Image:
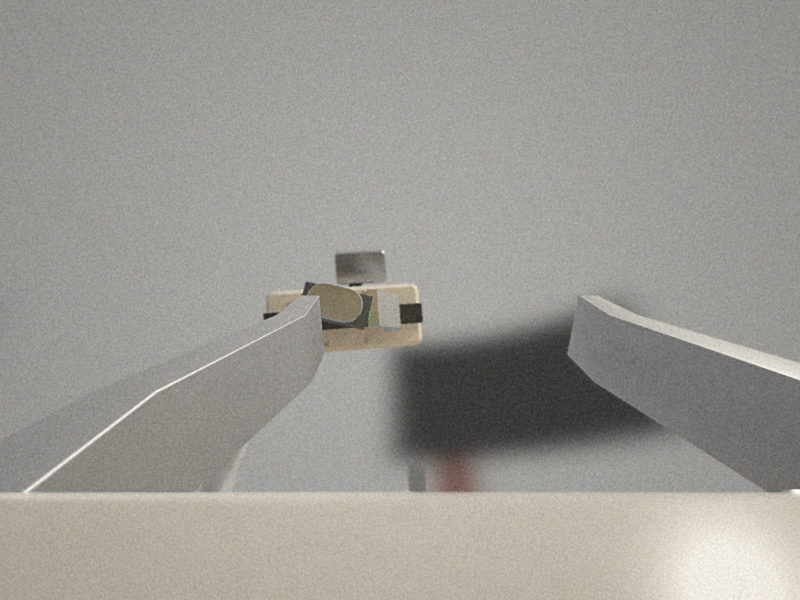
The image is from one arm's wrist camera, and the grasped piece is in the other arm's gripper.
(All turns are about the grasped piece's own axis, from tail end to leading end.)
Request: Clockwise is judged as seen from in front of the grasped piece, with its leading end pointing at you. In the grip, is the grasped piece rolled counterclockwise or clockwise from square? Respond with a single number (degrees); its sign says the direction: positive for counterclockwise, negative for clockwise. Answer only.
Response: -16.7
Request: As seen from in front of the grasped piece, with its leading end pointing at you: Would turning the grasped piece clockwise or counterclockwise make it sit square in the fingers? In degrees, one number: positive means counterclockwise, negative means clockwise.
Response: 16.7
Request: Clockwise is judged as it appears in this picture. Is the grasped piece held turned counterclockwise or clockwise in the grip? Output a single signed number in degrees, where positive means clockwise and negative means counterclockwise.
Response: 16.7
